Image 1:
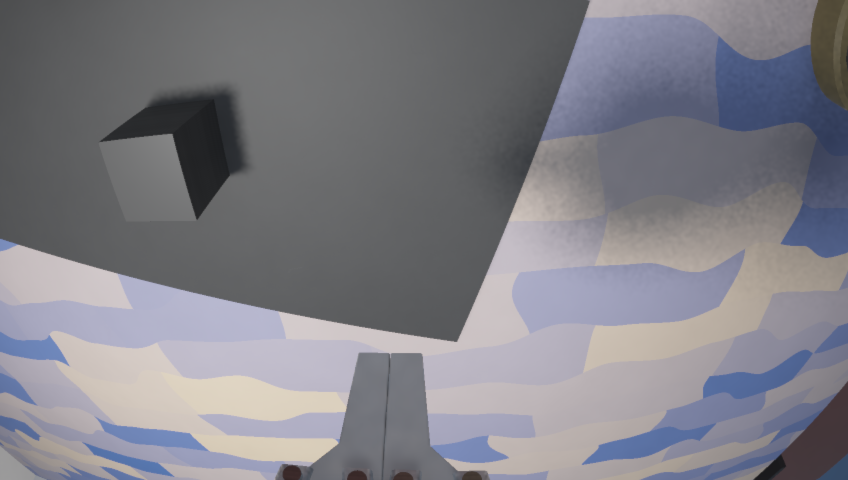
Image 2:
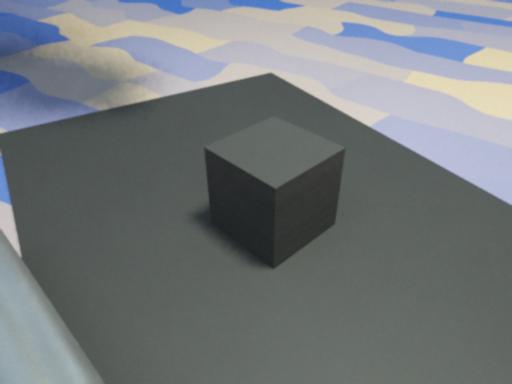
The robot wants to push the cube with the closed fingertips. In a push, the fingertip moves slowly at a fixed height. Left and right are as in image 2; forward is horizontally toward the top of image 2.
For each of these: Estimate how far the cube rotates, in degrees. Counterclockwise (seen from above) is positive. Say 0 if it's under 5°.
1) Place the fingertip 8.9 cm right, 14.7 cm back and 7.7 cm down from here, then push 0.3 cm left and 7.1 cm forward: 40
